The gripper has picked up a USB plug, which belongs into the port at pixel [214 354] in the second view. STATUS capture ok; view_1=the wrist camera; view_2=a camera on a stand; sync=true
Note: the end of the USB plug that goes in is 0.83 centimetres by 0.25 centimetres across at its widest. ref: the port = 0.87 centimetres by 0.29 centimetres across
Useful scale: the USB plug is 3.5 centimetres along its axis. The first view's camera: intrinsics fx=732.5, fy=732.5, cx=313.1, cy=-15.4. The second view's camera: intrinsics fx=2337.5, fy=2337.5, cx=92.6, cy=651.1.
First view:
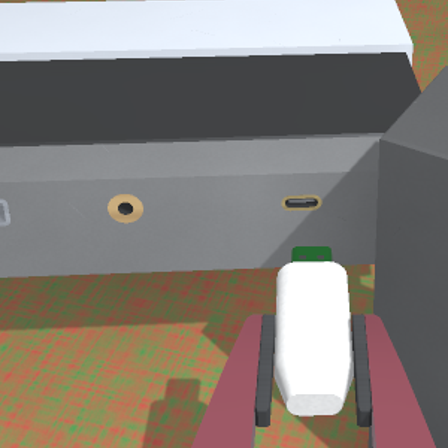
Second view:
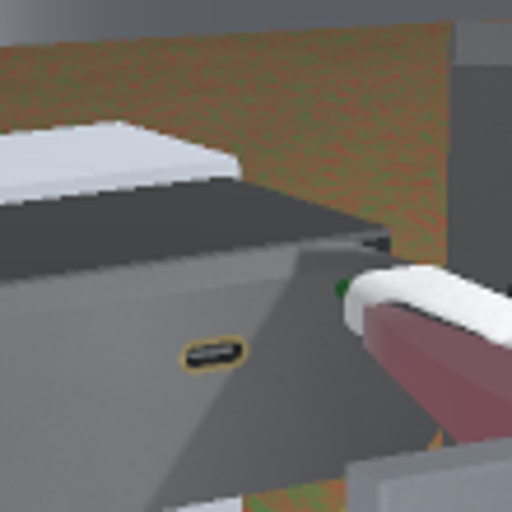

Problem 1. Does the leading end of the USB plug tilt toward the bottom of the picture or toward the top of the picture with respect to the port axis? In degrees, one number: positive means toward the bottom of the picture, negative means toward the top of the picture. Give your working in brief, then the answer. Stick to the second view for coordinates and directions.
Leading end at (363, 285)
10 mm back along its center line: (406, 304)
If it were straight, that would be at (408, 301)
The difference has a component of 3.8 px toward the bottom of the picture
At about 8.76 px/mm, that's 3.8 / 8.76 = 0.4 mm
Its rear end leans asin(0.4 / 10) = 2° that way, so its leading end points toward the top of the picture
Answer: -2

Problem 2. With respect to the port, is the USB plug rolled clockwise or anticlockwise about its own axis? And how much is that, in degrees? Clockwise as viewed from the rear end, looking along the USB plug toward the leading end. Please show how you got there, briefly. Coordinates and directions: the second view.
Across its leading end, its midline runs from (363, 295) to (364, 275)
Matched to the port, that would run from (363, 295) to (364, 275)
So it's rolled about 0°
Answer: 0°

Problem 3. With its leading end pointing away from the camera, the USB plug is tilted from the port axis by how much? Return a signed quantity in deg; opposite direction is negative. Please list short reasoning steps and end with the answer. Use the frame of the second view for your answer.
If it were straight, the USB plug would be seen about 34° from end-on
It's seen about 33° from end-on
Its rear end leans 34 - 33 = 1° nearer to the camera, so its leading end points further from the camera
Answer: 1

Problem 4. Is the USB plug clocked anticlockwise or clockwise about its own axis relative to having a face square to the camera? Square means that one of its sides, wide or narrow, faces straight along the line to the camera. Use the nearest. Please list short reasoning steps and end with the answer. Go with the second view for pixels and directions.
Across its leading end, its midline runs from (363, 295) to (364, 275)
Square to the camera, that would run from (359, 294) to (368, 275)
So it's rolled about 28° anticlockwise
Answer: anticlockwise

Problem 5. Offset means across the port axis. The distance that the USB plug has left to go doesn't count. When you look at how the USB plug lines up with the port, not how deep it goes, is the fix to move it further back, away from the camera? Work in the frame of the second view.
Yes
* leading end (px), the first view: (311, 250)
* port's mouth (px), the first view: (301, 202)
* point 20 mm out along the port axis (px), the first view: (304, 256)
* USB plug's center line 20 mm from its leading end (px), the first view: (313, 329)
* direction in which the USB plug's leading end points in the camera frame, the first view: [-0.02, -0.38, 0.92]
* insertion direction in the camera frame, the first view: [-0.05, -0.35, 0.93]
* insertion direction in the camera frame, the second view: [-0.42, -0.32, 0.85]
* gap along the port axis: 37.3 mm
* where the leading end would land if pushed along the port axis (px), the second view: (217, 231)
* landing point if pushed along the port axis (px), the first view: (304, 148)
